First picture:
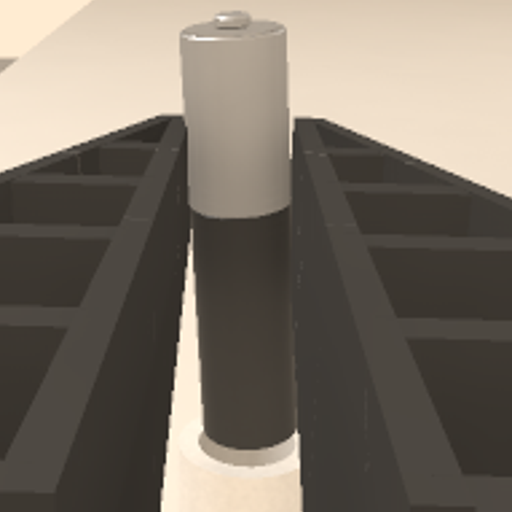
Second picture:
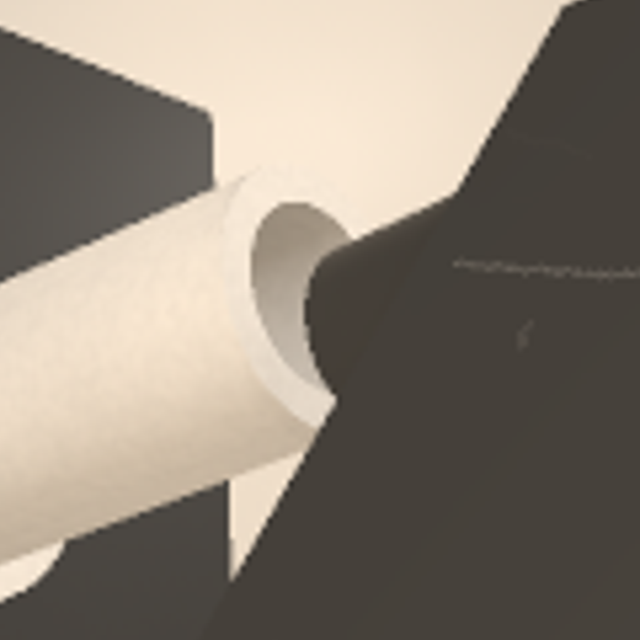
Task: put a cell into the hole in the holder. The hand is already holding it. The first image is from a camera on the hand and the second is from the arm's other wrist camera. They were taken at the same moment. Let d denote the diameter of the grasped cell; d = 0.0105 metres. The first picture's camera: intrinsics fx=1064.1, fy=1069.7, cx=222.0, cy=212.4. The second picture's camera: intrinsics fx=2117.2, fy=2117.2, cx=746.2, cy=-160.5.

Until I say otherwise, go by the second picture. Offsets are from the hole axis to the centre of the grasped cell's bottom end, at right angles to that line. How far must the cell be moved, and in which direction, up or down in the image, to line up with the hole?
3 mm up
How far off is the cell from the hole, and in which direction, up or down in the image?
3 mm down
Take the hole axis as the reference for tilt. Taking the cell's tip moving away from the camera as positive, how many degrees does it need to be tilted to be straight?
-4.0°
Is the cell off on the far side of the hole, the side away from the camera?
No
